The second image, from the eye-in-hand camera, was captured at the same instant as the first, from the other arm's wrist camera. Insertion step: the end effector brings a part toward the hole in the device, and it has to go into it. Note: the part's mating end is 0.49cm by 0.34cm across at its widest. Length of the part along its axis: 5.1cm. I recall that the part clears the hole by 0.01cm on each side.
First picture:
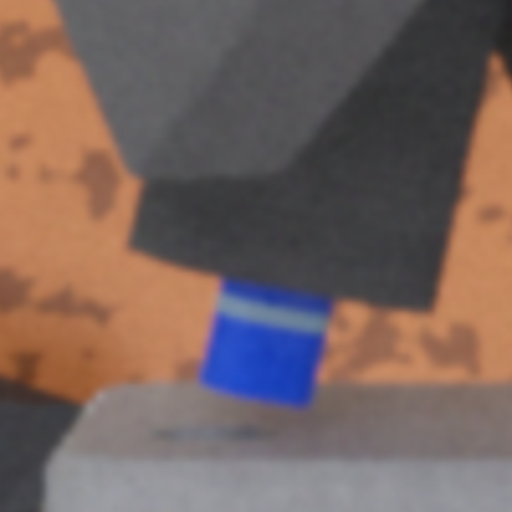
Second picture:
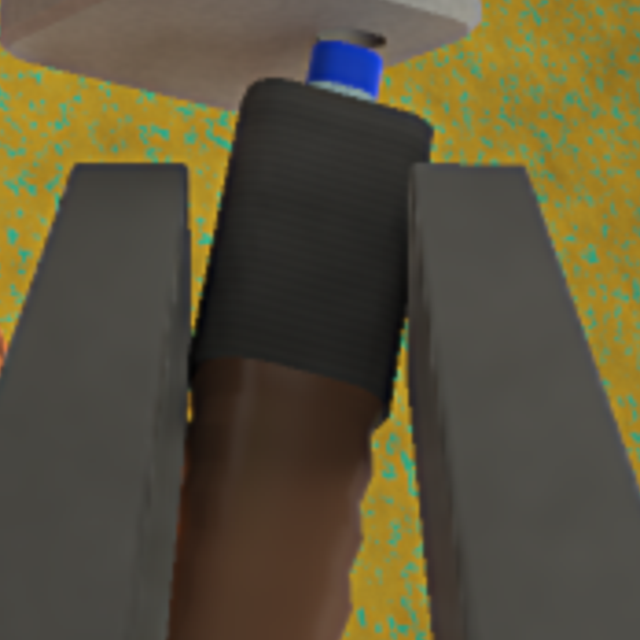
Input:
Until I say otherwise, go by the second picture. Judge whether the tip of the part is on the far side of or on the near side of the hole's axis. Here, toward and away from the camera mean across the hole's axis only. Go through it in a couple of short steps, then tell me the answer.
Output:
The second picture: tip at [347, 54], hole at [351, 39]
The first picture: tip at [255, 394], hole at [215, 434]
Let g be the gap along the axis, d the offset away from the second picture's camera, and s the offset to the right in the second picture
s ≈ -0.3 mm
In the second picture it looks 1.0 mm out along the axis: 0.95 g + 0.33 d = 1.0
In the first picture it looks 1.6 mm across the axis (right is positive): -0.61 d - 0.79 s = 1.6
Solving: g = 1.8 mm, d = -2.2 mm
Answer: near side
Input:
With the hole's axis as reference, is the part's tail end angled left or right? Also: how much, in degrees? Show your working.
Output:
Tip at [347, 54]
30 mm back along its center line: [265, 510]
If it were straight, that would be at [353, 534]
The difference has a component of 86.2 px left
At about 16.77 px/mm, that's 86.2 / 16.77 = 5.1 mm
Its tail end leans asin(5.1 / 30) = 10° that way, so its tip points right
Answer: left, 10 degrees
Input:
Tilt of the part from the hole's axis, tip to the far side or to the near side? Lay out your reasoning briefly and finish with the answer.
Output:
If it were straight, the part would be seen about 71° from end-on
It's seen about 64° from end-on
Its tail end leans 71 - 64 = 7° to the near side, so its tip points to the far side
Answer: far side
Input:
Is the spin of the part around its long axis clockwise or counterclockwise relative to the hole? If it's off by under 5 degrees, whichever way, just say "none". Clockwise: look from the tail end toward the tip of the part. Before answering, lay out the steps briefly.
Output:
Across its tip, its midline runs from [313, 45] to [382, 64]
Matched to the hole, that would run from [320, 39] to [374, 69]
So it's rolled about 26° counterclockwise
Answer: counterclockwise
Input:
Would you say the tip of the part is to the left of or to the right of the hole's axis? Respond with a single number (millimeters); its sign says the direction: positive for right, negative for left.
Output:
-0.3
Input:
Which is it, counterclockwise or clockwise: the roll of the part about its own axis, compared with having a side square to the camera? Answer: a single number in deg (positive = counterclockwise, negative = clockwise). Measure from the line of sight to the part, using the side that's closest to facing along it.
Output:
-9
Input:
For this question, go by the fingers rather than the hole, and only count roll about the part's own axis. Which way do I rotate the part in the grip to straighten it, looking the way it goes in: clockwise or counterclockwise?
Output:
counterclockwise
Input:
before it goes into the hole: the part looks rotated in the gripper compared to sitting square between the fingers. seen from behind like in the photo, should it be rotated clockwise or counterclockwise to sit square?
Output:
counterclockwise
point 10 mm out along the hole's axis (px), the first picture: [216, 188]
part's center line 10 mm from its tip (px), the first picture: [310, 152]
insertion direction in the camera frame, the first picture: [0.00, 1.00, -0.03]
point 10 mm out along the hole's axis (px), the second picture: [353, 186]
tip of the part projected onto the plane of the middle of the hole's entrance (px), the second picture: [347, 28]
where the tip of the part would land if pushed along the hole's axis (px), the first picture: [254, 439]
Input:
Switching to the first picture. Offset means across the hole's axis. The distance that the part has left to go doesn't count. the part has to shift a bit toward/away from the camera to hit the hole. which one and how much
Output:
away, 1.6 mm
